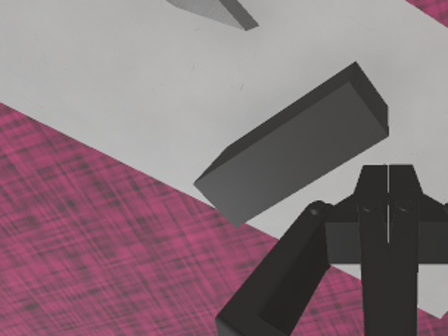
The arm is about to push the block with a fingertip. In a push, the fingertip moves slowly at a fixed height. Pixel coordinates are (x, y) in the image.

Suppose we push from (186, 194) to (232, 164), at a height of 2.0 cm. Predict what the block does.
It slides along with almost no turn.
